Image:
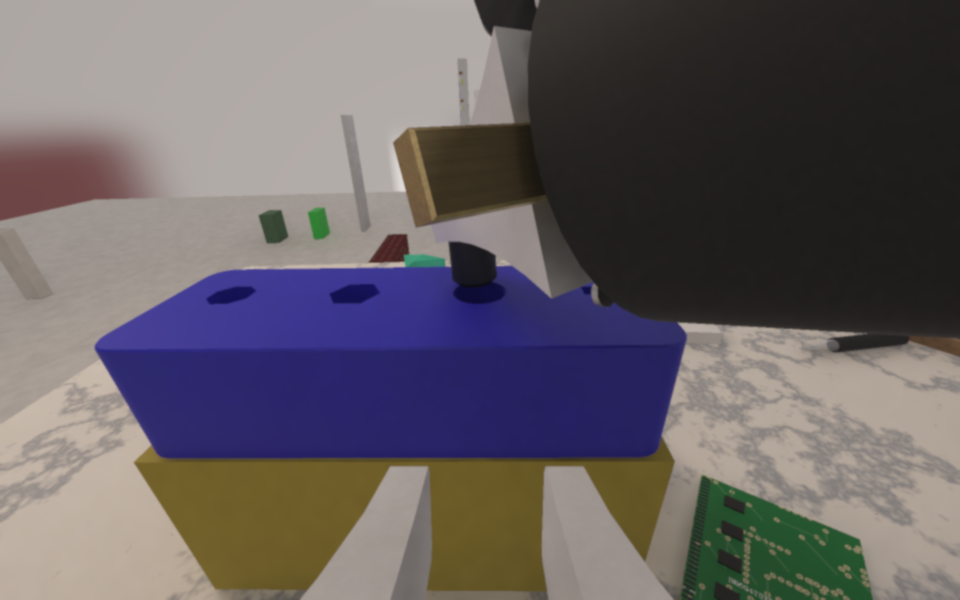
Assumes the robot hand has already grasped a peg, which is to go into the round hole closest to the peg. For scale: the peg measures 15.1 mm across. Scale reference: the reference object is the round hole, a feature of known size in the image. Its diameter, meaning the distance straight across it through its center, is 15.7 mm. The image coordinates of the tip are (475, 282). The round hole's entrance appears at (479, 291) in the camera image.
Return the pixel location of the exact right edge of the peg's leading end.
(491, 280)
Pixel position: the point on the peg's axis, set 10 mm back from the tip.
(472, 253)
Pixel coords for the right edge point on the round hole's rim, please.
(503, 291)
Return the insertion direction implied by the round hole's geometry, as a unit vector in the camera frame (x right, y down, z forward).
[0.02, 0.89, 0.45]
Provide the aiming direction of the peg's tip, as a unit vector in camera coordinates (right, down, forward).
[0.07, 0.92, 0.39]
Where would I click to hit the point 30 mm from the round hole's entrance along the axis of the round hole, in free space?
(476, 197)
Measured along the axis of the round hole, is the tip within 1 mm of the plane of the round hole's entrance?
yes
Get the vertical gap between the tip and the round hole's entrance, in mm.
0.6 mm
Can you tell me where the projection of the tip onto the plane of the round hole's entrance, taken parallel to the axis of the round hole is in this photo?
(475, 283)
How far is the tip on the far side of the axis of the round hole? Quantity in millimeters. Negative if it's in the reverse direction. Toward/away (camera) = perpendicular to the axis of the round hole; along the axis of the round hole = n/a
6.6
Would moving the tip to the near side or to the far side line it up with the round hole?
near side
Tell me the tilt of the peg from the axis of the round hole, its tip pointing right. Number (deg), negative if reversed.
3
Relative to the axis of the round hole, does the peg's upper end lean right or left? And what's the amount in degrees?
left, 3 degrees
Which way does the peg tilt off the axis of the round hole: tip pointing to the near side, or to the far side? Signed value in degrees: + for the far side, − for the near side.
-4
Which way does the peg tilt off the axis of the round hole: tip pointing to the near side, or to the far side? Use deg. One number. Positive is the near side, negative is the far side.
4
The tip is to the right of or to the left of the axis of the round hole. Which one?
left
